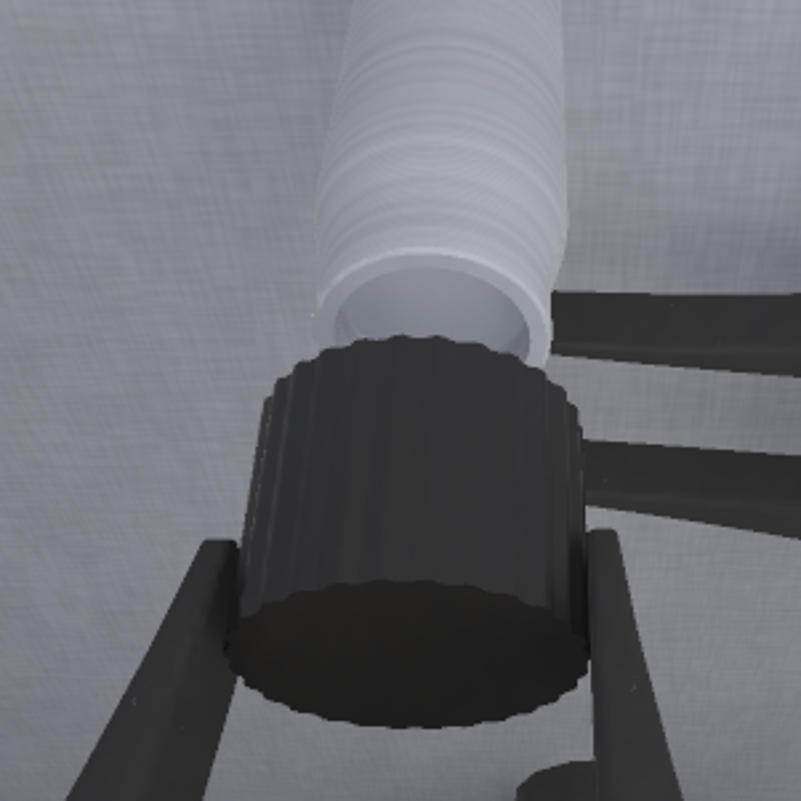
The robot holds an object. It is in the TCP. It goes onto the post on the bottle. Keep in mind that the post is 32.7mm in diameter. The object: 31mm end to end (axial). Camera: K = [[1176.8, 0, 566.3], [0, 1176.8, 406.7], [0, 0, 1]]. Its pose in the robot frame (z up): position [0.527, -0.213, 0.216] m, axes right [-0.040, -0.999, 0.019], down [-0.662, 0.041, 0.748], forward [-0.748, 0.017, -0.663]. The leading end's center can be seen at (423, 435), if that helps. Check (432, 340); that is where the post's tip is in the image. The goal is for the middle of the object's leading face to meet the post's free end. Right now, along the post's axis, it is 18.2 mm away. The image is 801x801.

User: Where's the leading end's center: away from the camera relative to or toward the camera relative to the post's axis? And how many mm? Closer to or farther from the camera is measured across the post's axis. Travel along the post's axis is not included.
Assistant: toward, 1.4 mm
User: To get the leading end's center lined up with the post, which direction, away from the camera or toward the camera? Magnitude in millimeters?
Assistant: away, 1.4 mm
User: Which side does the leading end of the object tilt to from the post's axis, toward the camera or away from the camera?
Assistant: toward
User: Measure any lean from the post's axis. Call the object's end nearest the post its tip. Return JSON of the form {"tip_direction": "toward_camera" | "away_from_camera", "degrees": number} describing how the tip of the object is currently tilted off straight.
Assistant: {"tip_direction": "toward_camera", "degrees": 5.5}
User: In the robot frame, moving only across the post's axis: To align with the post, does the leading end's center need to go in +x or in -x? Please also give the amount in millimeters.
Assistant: -x, 1.4 mm
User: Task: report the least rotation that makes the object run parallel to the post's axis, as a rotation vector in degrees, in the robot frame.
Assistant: [0, 6, 0]
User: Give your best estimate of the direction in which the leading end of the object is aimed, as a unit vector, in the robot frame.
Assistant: [0.10, 0.00, -1.00]
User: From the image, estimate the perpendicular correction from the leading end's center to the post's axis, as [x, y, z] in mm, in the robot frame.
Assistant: [-1.4, 0.1, 0.0]
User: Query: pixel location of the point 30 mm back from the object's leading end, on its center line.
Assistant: (410, 658)
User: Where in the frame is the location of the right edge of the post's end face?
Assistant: (545, 350)
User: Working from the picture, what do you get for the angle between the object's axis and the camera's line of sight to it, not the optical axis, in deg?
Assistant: 55.6°
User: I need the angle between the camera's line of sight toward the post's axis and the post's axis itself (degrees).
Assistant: 45.4°
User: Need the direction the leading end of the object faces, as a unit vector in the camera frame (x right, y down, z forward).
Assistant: [-0.02, -0.81, 0.59]
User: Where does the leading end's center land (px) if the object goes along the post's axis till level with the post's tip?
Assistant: (431, 333)
